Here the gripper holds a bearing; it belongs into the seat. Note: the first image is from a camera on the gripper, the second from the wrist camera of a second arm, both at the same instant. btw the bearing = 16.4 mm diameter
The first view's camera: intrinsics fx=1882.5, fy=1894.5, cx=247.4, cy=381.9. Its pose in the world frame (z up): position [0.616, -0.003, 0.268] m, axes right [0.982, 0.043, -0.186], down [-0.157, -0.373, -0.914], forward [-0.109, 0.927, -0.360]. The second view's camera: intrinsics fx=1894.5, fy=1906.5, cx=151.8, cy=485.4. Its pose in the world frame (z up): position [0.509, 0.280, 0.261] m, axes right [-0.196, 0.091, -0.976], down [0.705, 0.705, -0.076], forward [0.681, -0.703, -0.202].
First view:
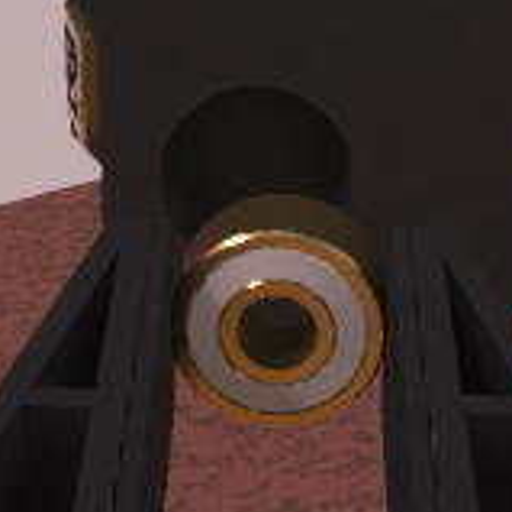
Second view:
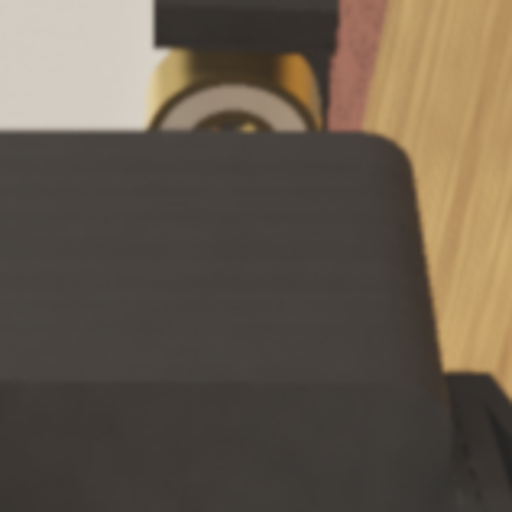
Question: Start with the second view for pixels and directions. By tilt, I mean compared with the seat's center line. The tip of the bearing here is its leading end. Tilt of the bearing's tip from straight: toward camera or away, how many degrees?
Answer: Away, 3°
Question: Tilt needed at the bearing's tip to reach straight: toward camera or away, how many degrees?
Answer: Toward, 3°
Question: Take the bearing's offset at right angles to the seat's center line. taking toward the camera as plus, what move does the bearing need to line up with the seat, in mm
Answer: +3 mm
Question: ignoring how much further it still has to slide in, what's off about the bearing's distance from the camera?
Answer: it's too far
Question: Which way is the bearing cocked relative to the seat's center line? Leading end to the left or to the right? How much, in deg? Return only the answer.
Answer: 0°
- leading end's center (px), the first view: (282, 291)
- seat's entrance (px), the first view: (256, 180)
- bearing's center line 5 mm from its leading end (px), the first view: (279, 319)
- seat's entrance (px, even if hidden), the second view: (228, 271)
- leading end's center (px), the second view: (232, 150)
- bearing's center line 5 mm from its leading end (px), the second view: (231, 117)
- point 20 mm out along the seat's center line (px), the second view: (225, 135)
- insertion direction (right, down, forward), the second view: [-0.01, 0.69, -0.72]
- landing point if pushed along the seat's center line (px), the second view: (236, 296)
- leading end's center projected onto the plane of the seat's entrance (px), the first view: (284, 188)
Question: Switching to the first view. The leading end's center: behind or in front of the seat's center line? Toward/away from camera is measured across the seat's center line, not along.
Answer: behind
